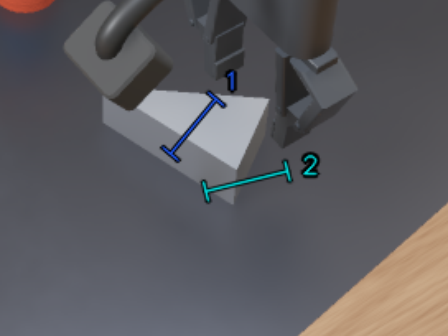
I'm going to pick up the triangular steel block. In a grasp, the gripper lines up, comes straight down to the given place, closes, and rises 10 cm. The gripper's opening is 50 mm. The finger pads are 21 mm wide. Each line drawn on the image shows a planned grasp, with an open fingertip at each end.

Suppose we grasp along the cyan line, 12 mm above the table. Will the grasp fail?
Yes
